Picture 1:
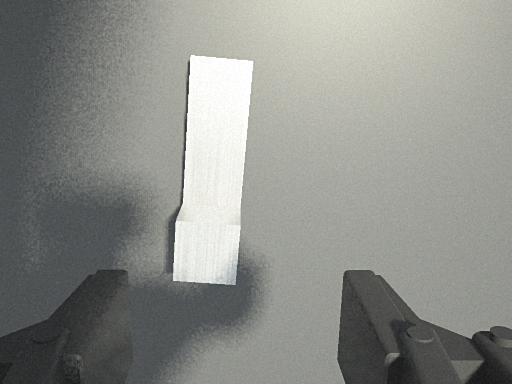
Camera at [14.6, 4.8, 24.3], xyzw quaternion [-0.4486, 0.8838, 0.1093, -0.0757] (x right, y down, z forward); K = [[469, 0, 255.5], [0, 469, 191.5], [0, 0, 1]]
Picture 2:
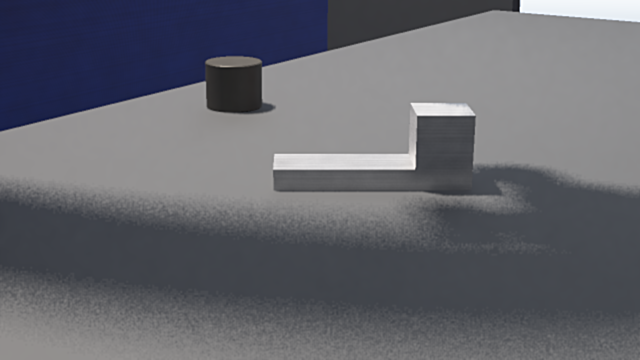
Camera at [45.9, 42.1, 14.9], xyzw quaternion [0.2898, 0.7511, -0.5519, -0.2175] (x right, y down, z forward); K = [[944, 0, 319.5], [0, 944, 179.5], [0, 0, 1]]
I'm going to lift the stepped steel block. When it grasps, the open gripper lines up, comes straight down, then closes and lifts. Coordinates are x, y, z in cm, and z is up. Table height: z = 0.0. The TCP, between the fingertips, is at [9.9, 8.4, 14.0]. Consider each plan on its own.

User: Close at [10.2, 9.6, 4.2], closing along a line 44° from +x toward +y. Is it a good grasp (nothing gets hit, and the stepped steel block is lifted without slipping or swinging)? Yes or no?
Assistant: No

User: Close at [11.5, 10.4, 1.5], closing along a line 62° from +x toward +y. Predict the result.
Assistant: It slips out as the fingers close.

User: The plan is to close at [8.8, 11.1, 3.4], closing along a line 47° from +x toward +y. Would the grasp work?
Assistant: Yes.

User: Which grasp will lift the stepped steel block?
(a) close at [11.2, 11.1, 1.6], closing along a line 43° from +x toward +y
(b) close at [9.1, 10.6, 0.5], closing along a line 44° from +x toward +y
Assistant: (b)

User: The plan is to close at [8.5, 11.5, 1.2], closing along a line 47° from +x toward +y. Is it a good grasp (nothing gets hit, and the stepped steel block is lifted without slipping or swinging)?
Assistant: Yes.

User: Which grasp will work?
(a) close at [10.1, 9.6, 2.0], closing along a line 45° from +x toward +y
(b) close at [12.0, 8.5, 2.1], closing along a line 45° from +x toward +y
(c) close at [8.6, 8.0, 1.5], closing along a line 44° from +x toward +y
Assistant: (a)
